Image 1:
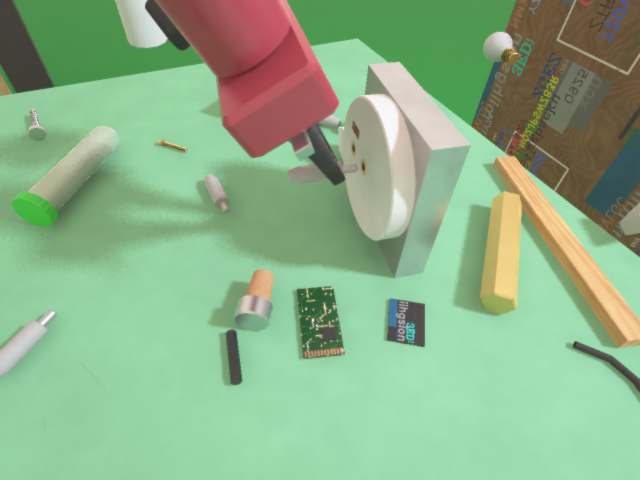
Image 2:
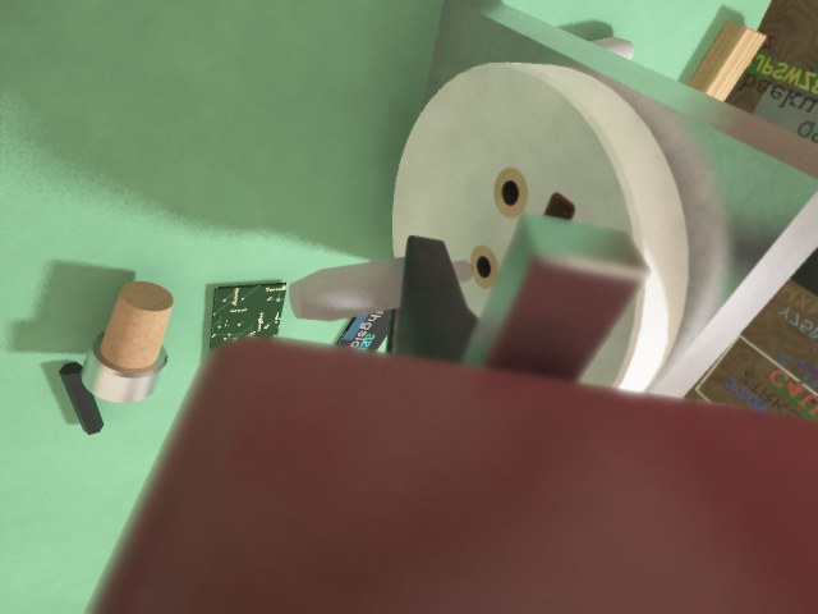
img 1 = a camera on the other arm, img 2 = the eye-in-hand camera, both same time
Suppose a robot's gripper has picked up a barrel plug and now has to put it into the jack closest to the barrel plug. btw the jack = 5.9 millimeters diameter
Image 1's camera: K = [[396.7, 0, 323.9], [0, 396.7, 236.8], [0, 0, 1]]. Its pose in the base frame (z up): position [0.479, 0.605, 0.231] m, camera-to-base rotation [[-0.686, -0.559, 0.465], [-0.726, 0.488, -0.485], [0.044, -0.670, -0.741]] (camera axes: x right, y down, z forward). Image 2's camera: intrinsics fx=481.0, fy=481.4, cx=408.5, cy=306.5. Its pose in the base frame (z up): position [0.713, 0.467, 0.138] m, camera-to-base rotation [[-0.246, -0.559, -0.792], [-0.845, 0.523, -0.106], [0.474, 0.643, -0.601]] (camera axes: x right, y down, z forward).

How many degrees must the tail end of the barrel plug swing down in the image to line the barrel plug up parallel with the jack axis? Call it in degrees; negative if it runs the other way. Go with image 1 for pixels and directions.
0.7
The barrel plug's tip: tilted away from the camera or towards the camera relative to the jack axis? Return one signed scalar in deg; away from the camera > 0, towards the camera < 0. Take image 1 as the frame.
-1.0
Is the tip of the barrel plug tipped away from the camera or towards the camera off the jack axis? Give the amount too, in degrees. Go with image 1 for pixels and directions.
1.0° towards
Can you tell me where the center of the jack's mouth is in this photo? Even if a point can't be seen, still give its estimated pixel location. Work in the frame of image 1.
[363, 166]
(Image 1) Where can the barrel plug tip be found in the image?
[356, 167]
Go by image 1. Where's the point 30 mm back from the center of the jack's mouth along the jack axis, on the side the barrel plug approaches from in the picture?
[320, 172]
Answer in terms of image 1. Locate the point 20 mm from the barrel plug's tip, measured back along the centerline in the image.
[327, 171]
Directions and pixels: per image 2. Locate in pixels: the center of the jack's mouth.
[483, 267]
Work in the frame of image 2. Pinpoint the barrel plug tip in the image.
[468, 270]
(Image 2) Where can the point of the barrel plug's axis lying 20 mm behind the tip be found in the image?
[401, 282]
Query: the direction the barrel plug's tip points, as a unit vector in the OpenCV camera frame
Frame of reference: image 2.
[0.86, -0.18, 0.48]
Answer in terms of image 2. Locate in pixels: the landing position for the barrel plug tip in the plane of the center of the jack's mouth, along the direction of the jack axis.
[483, 267]
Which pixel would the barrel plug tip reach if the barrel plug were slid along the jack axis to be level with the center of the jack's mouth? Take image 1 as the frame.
[363, 167]
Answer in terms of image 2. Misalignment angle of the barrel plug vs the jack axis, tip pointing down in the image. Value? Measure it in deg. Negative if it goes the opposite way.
0.9
